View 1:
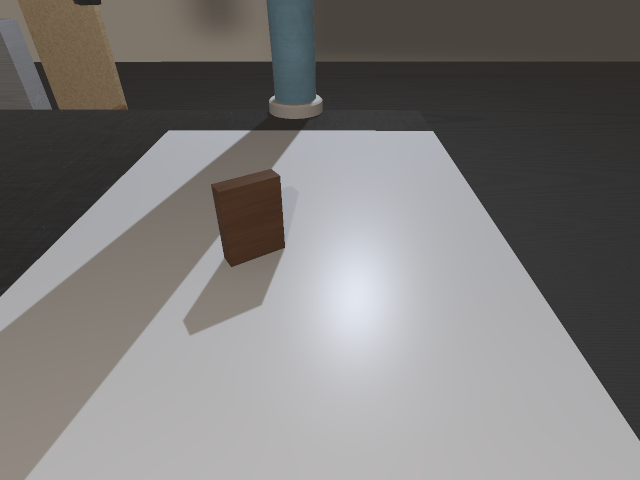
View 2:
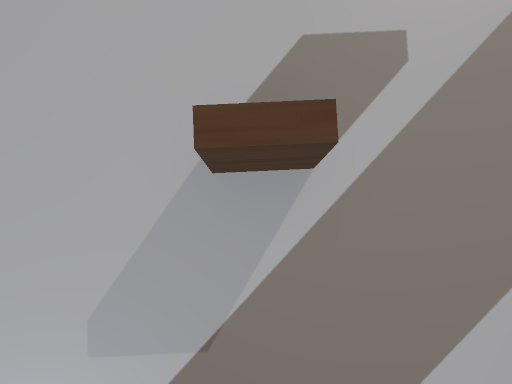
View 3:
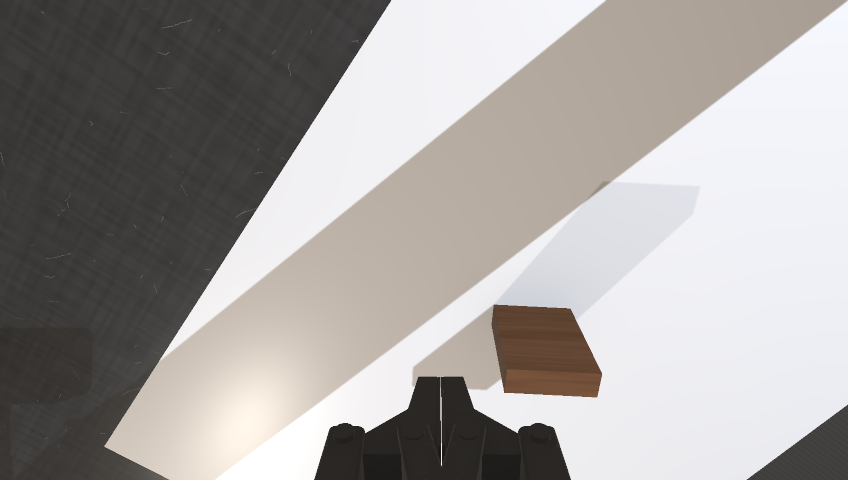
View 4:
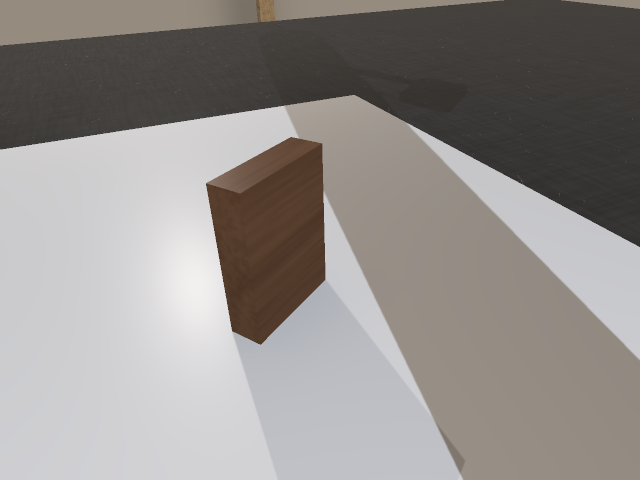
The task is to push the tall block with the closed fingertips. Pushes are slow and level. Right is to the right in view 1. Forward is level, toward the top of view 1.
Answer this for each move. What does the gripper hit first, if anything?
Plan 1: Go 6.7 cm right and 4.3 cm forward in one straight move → Nothing
